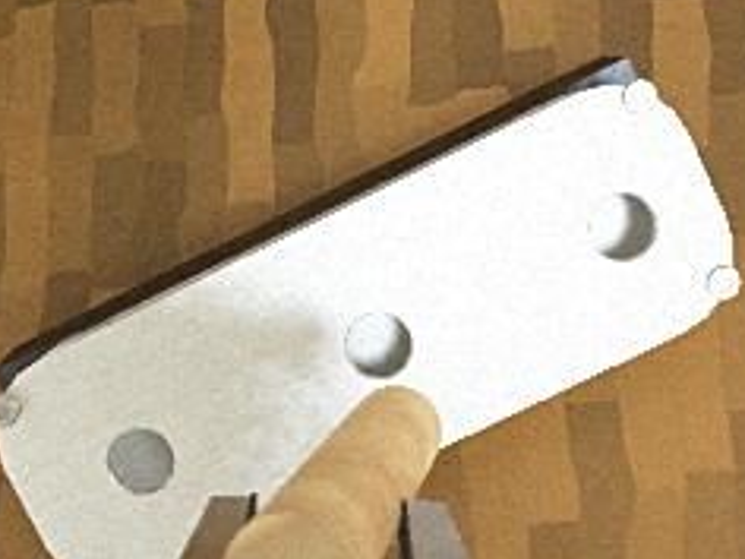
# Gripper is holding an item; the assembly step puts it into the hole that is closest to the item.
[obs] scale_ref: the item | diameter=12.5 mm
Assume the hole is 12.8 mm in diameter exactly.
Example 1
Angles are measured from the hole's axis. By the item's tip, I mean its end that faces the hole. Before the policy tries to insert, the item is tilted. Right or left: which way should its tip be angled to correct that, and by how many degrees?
Left, 9.8 degrees
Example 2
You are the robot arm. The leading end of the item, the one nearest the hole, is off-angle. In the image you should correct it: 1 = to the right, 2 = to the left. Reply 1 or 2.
2
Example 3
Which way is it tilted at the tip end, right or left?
right
